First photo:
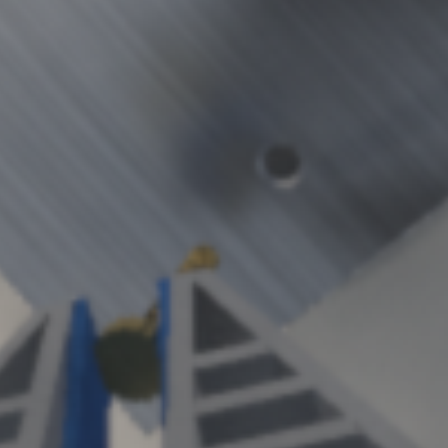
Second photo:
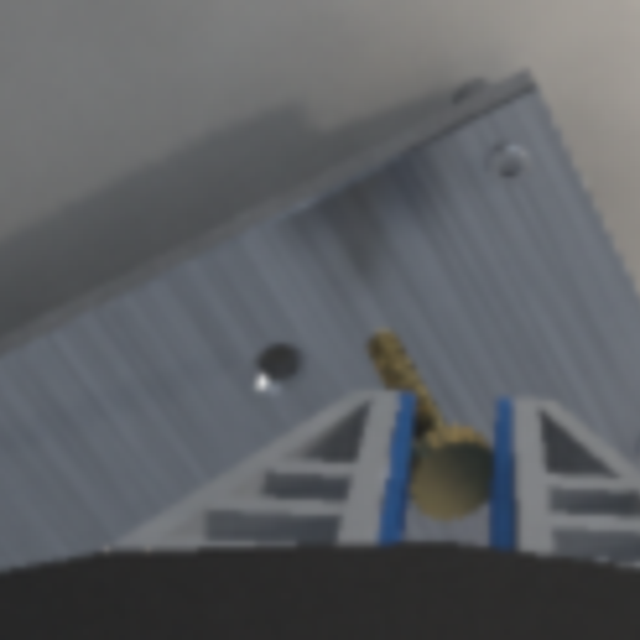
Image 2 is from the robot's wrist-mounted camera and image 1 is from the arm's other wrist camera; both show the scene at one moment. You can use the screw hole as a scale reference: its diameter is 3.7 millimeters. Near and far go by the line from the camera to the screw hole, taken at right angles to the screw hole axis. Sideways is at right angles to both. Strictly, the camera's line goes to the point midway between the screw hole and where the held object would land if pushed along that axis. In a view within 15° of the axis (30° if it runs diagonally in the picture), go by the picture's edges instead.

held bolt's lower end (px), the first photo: (205, 257)
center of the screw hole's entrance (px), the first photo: (280, 164)
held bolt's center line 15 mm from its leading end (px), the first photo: (156, 326)
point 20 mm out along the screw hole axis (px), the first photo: (247, 234)
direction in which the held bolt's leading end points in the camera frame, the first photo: [0.33, -0.25, 0.91]
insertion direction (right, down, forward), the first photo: [0.24, -0.20, 0.95]
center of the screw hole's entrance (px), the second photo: (279, 368)
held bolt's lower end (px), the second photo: (382, 344)
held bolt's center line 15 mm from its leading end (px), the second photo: (429, 432)
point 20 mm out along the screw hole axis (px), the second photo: (300, 497)
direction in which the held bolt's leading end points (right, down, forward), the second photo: [-0.36, -0.37, 0.86]
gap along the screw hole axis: 6.9 mm
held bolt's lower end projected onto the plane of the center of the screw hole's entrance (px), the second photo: (372, 305)
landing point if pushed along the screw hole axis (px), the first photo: (218, 233)
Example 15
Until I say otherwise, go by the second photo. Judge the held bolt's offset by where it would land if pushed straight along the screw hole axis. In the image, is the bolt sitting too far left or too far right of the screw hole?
Right
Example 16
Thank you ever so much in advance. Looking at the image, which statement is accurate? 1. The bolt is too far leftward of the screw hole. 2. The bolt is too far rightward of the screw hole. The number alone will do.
2
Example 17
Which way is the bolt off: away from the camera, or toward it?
toward
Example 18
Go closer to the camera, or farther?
Farther.
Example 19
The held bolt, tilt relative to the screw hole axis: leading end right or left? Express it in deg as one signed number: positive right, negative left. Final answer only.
-6.6
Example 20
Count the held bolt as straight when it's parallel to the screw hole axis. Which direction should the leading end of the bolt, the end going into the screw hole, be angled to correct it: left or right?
right
